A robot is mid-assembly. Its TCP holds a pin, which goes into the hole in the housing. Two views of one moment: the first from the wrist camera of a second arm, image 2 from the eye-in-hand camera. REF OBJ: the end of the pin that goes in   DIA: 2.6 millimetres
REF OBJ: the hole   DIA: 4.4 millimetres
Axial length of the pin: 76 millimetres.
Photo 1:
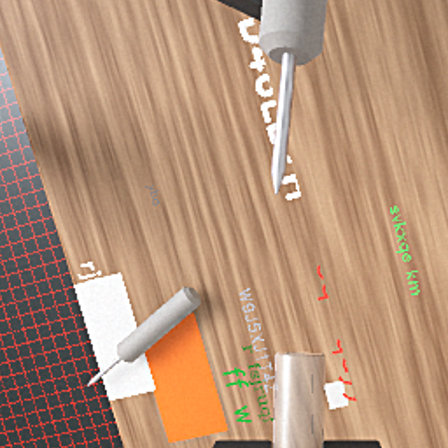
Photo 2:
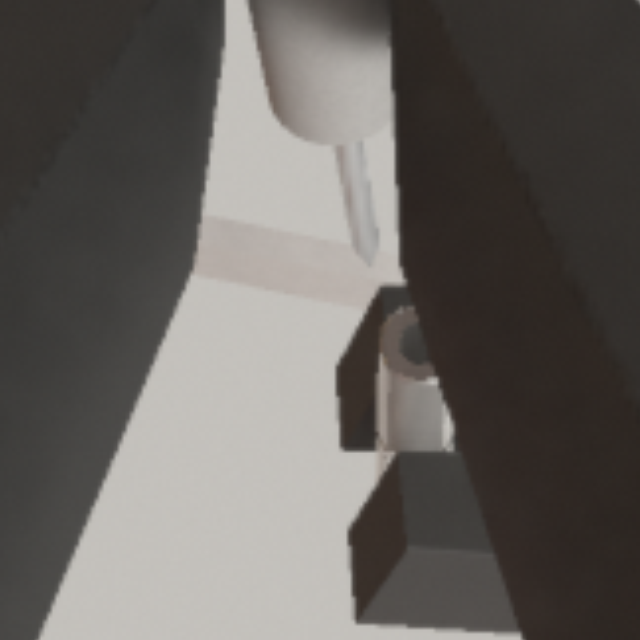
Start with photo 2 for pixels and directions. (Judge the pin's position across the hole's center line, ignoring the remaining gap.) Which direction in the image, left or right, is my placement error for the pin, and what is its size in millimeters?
Left, 5 mm
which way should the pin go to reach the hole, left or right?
right
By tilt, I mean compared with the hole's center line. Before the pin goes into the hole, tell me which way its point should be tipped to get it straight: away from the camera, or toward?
Away
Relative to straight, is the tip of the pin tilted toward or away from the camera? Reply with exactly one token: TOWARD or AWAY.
TOWARD
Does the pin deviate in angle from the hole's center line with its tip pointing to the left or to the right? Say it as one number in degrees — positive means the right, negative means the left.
+6
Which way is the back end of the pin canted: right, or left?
It's canted left.
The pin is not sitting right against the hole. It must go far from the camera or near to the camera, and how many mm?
Far from the camera, by 6 mm.
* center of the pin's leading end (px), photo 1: (276, 194)
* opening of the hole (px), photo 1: (300, 352)
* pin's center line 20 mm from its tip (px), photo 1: (286, 85)
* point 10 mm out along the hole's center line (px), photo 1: (301, 292)
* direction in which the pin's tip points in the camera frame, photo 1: [-0.09, 0.99, -0.15]
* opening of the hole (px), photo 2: (419, 342)
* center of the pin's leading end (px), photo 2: (369, 264)
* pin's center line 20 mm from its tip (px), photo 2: (347, 135)
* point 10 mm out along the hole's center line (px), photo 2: (422, 296)
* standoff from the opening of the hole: 27 mm
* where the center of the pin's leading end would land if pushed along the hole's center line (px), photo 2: (367, 397)
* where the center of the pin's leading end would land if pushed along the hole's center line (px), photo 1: (272, 351)
